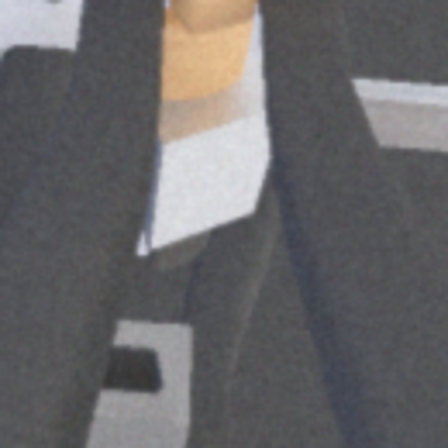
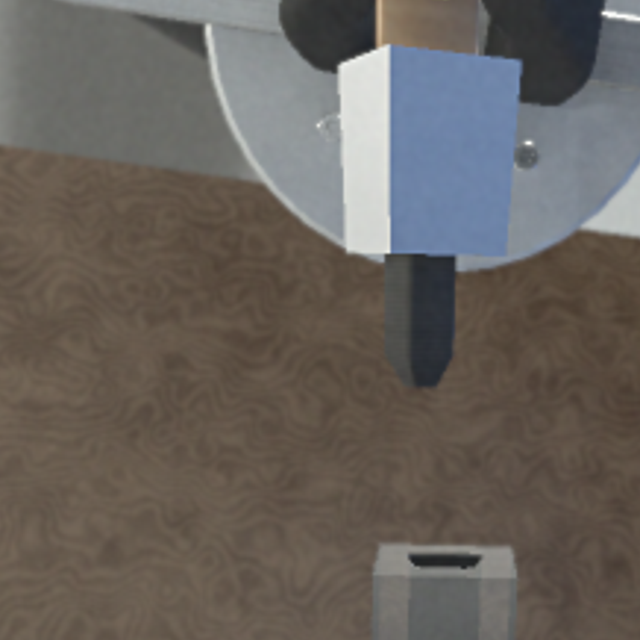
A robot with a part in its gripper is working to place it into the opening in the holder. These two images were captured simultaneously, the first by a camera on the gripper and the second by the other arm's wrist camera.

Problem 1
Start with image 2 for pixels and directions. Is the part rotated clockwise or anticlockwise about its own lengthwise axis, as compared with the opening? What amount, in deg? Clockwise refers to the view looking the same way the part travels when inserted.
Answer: Anticlockwise, 27°
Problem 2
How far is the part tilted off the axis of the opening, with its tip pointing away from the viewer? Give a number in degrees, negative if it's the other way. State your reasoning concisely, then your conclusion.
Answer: If it were straight, the part would be seen about 83° from end-on
It's seen about 83° from end-on
Its back end leans 83 - 83 = 0°
=> 0
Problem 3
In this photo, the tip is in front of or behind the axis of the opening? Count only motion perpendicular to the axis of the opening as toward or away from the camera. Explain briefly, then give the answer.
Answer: Image 2: tip at (422, 386), opening at (445, 560)
Image 1: tip at (168, 259), opening at (130, 368)
Let g be the gap along the axis, d the offset away from image 2's camera, and s the offset to the right in image 2
s ≈ -2.8 mm
In image 2 it looks 17.3 mm out along the axis: 0.96 g + 0.27 d = 17.3
In image 1 it looks 11.6 mm out along the axis: 0.5 g - 0.86 d - 0.09 s = 11.6
Solving: g = 18.7 mm, d = -2.3 mm
=> In front
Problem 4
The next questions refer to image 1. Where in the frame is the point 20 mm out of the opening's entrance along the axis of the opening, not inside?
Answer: (145, 270)
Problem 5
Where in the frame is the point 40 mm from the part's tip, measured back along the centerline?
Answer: (209, 14)
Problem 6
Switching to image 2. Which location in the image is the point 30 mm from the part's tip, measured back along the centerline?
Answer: (427, 71)
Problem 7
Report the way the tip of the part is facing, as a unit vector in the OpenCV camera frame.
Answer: [-0.02, 0.98, 0.20]
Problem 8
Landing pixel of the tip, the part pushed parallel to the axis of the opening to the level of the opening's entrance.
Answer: (418, 566)
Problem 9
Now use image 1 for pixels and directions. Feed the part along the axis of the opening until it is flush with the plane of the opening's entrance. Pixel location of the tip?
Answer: (153, 350)
